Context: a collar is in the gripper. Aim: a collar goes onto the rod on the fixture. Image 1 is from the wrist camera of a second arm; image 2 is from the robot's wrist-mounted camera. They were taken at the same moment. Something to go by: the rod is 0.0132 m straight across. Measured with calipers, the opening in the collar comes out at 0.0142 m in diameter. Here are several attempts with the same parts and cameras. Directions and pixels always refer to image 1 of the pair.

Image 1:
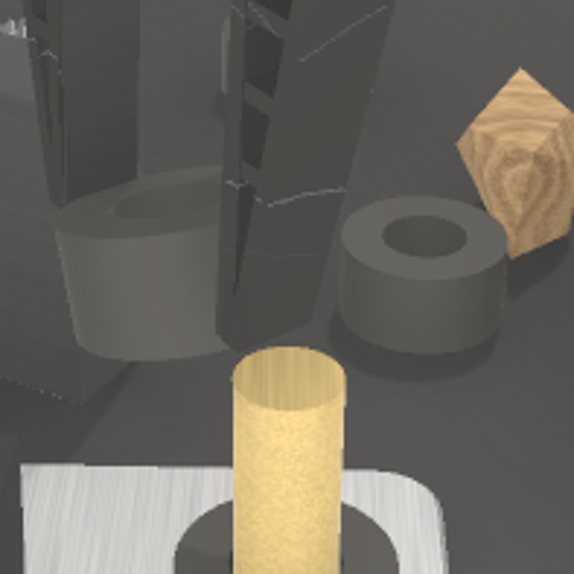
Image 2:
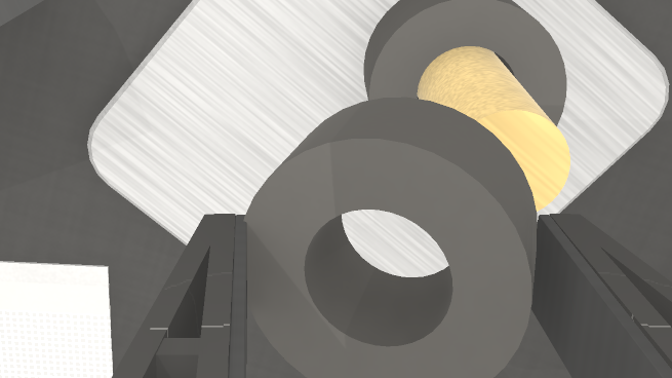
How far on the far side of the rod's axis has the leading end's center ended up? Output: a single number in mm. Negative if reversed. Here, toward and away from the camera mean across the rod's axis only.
6.4
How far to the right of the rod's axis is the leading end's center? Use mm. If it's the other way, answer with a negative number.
-11.2

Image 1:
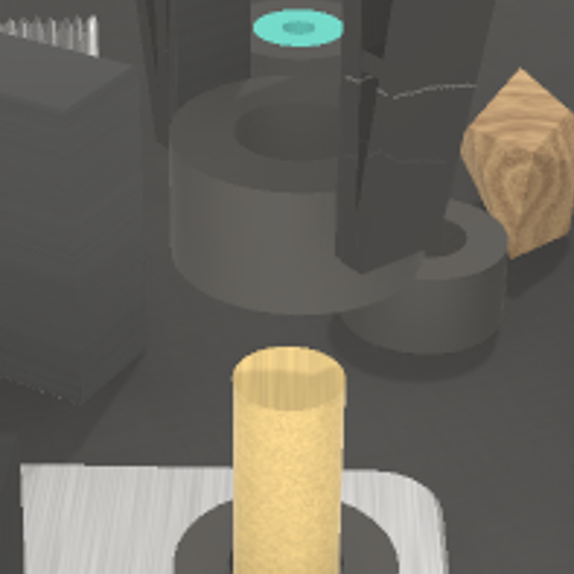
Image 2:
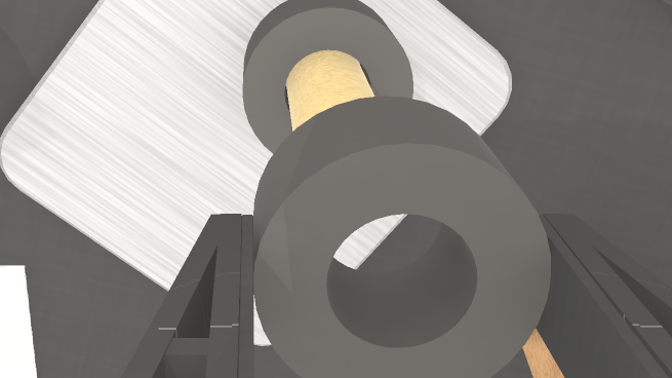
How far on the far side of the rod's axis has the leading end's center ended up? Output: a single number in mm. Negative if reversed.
-1.6
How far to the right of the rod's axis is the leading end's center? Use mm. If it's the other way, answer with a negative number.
0.7

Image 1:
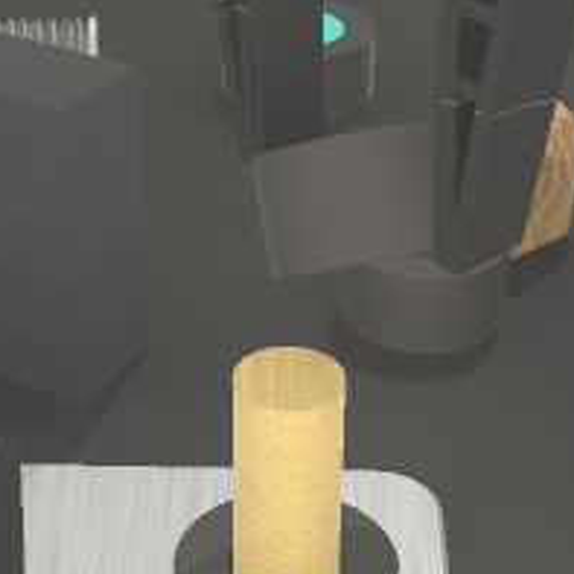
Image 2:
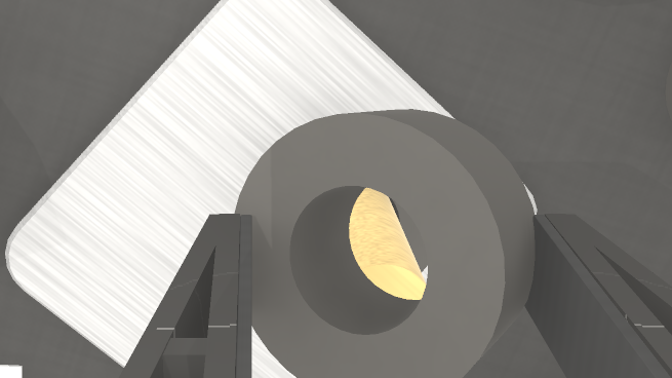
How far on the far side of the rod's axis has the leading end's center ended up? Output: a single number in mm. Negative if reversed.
10.1
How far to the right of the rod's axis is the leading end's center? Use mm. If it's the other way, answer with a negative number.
11.3

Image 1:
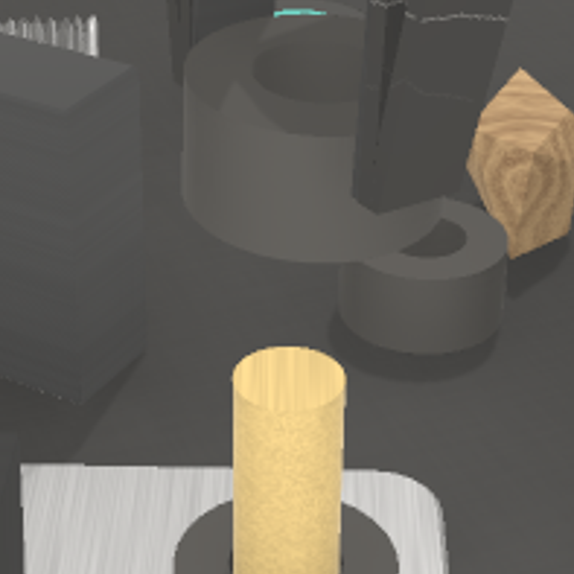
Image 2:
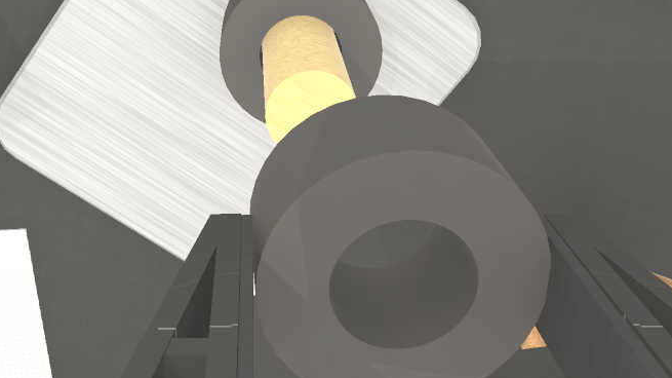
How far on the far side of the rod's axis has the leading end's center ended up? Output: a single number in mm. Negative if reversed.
-4.7
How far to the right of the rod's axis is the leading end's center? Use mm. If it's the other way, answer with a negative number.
2.3

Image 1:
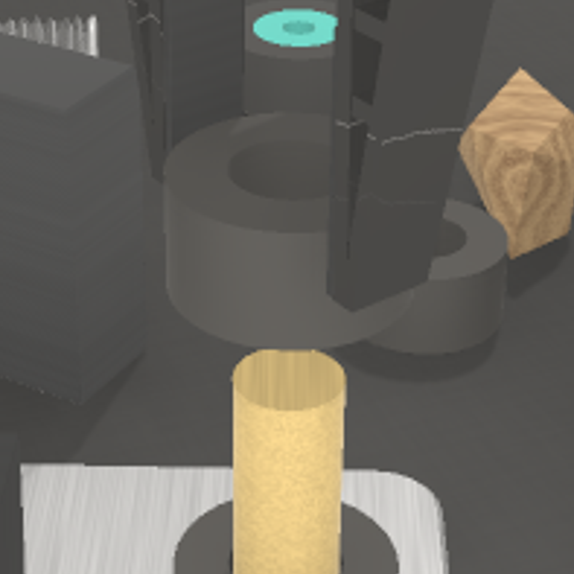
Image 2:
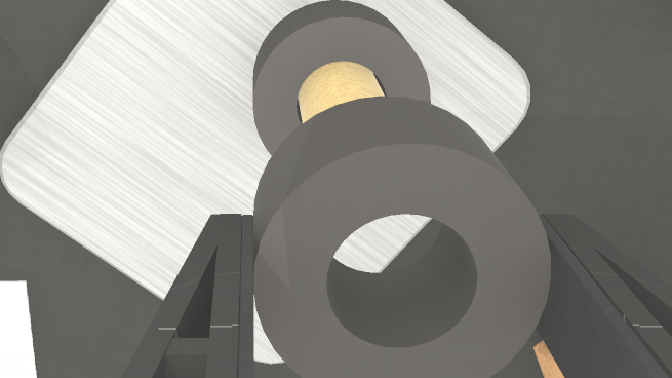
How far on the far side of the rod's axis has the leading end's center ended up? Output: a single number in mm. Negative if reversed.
0.0
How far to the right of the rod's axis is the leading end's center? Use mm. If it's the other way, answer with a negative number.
0.0
